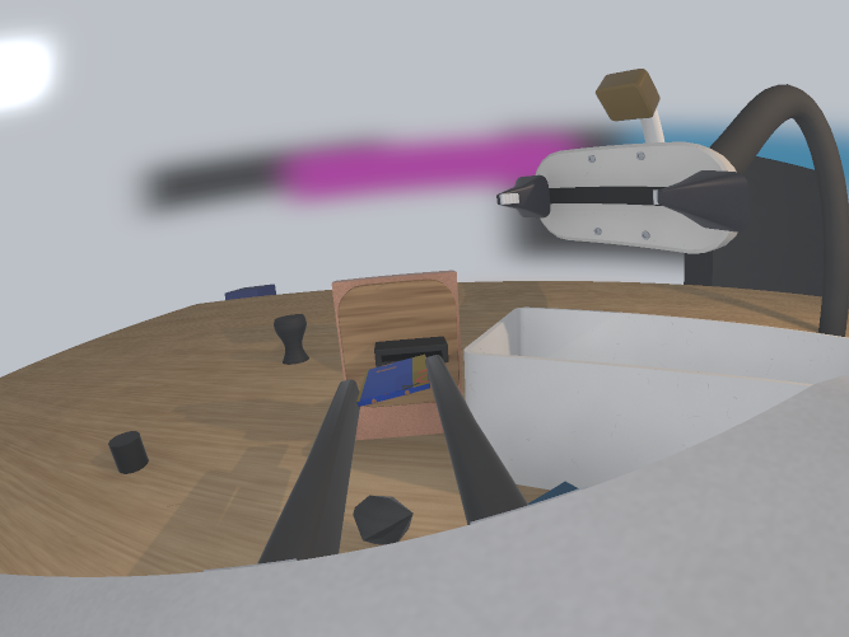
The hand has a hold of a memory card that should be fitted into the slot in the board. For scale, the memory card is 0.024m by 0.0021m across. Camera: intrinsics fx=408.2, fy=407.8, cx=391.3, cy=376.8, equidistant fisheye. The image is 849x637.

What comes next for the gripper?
Swing the memory card's tail end 2.1° right, pivoting on its leading end. Roll it 11.3° clockwise, as seen from its tail end. Move the memory card 6.4 mm right and 1.1 mm toward the camera. Then push it straight in.
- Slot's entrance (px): (411, 356)
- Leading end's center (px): (396, 364)
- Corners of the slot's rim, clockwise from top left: (381, 356), (441, 350), (442, 357), (381, 362)
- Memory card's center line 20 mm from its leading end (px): (394, 382)
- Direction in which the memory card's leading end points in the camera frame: [0.04, -0.33, 0.94]
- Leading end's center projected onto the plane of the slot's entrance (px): (396, 360)
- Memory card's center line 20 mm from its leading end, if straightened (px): (396, 382)
